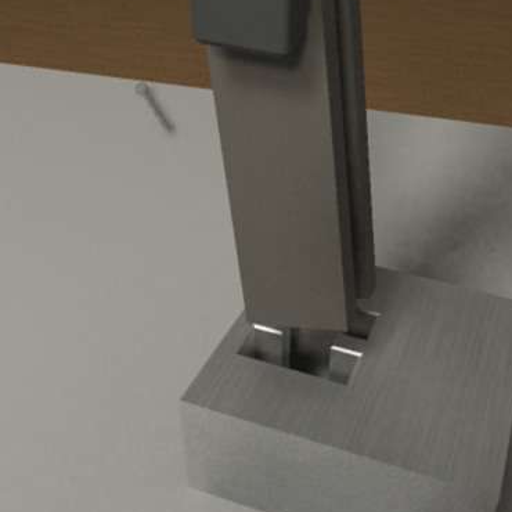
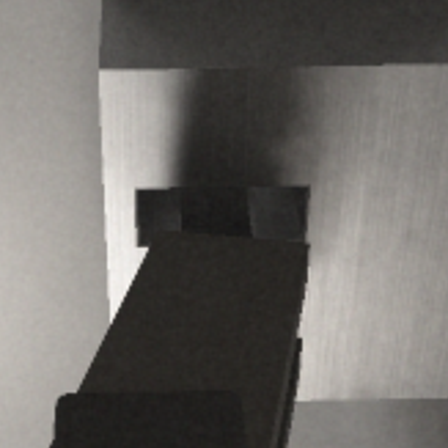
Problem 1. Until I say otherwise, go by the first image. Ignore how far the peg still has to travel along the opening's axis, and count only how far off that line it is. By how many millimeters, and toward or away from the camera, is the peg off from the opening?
2.2 mm toward the camera.

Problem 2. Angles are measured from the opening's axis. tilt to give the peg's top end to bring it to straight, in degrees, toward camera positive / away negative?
+13.4°

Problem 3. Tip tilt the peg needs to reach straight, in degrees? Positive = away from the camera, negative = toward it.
+13.4°

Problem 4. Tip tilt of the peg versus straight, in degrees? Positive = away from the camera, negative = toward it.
-13.4°

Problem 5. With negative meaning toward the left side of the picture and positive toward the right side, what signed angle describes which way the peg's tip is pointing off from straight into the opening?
+8.7°
